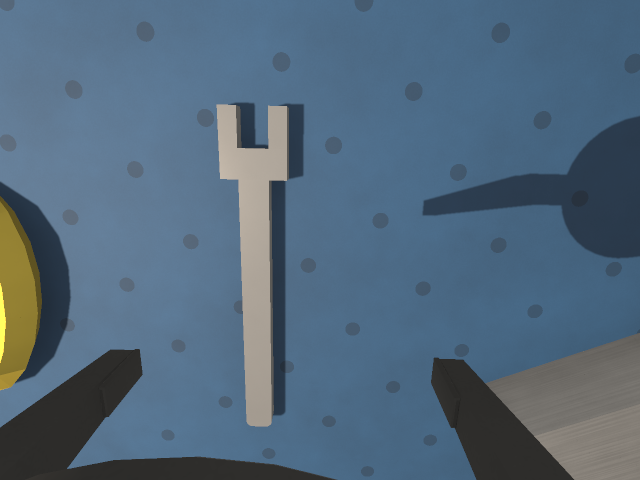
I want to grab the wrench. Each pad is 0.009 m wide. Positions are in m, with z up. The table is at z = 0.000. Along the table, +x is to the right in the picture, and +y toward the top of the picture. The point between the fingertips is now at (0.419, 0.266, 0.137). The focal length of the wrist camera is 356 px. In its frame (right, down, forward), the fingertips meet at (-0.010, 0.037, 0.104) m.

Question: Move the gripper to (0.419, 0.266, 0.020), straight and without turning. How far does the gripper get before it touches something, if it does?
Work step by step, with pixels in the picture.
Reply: Path of the gripper's tip: (286, 365) to (307, 251)
Height above the table: 0.137 m to 0.020 m
Nothing is in the way.
Answer: All the way
